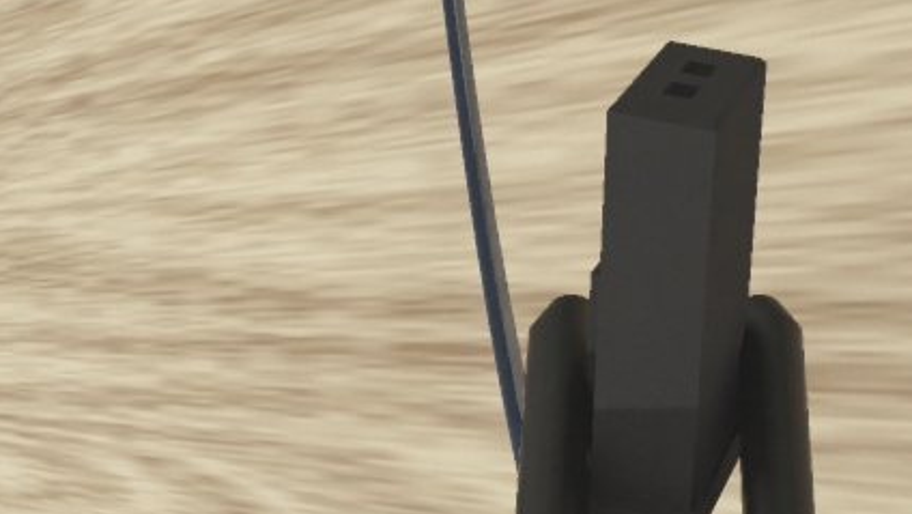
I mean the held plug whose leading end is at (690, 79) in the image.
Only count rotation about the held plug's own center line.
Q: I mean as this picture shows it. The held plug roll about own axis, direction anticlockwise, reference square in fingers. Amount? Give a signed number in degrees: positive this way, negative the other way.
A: -19

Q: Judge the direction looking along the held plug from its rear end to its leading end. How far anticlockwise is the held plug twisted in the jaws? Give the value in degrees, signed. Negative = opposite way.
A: 19
